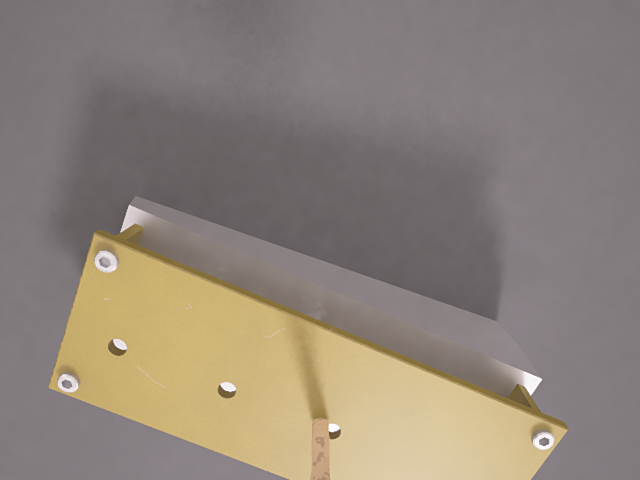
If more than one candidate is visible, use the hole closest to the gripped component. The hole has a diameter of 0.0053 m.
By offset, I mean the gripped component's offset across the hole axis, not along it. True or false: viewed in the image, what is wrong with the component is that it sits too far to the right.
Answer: False
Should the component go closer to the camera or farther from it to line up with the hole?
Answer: Farther
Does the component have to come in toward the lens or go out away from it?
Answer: out
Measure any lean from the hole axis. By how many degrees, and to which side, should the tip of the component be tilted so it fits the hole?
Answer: 2° to the right
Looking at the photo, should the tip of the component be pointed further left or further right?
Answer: It should be pointed further right.
